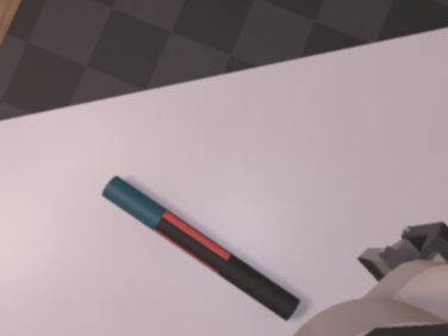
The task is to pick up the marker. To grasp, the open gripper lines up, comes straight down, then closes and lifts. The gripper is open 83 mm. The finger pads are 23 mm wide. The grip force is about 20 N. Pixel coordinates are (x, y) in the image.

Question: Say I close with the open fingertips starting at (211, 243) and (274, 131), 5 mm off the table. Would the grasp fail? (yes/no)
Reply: yes
